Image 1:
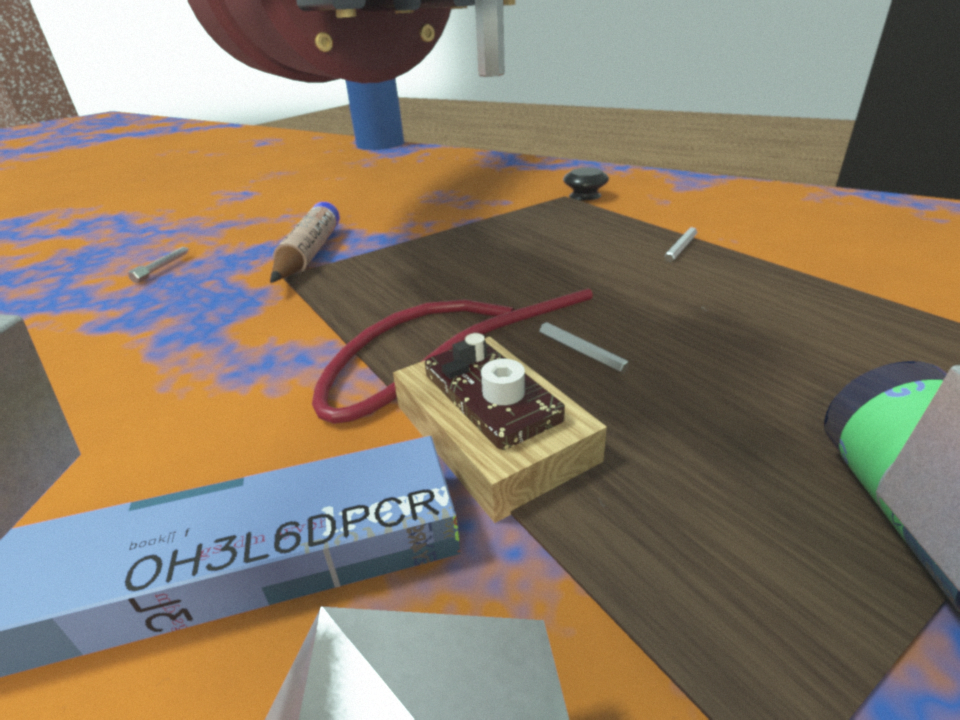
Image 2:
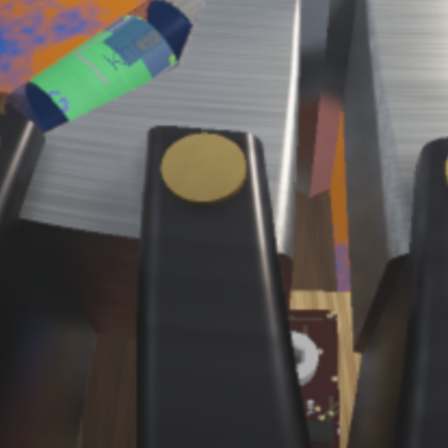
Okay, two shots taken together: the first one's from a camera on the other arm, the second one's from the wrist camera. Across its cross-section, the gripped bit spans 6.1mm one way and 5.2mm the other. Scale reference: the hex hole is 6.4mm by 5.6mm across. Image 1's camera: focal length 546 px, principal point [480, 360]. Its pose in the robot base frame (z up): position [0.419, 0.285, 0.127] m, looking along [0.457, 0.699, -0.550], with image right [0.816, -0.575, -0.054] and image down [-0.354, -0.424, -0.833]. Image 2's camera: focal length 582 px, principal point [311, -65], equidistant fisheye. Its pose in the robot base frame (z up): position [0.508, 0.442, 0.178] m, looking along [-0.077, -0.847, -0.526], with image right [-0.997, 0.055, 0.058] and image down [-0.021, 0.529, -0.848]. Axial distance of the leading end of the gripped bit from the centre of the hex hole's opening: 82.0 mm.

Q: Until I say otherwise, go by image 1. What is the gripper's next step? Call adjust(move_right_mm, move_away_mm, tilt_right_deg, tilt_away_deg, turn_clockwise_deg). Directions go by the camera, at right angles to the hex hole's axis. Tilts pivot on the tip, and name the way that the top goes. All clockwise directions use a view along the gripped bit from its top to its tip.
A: adjust(0.0, 0.0, 0, 0, 0)

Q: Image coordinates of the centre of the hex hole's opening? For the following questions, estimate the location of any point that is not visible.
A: [502, 370]

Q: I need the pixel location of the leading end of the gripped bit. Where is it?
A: [491, 75]

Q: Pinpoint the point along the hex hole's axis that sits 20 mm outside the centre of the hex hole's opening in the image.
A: [500, 314]

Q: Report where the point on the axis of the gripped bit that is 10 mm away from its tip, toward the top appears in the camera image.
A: [489, 24]

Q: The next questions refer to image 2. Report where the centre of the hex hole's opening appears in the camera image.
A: [290, 355]

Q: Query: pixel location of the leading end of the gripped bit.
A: [309, 179]

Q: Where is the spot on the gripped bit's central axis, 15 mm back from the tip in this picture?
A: [317, 106]

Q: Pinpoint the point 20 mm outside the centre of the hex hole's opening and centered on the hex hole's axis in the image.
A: [293, 331]

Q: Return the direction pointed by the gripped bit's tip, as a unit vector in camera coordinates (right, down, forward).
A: [-0.06, 0.85, 0.52]

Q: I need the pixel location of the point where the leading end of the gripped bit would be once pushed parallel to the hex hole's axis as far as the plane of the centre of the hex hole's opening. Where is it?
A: [290, 355]

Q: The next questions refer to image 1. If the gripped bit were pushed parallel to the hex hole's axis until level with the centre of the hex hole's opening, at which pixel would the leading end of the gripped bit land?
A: [502, 370]
